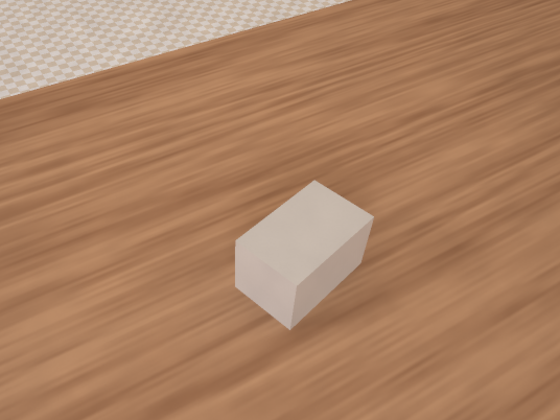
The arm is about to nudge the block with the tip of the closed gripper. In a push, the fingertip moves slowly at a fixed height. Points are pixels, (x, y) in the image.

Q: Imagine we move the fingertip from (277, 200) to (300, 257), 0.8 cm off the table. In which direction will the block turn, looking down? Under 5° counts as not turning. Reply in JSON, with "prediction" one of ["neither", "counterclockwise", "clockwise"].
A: {"prediction": "clockwise"}
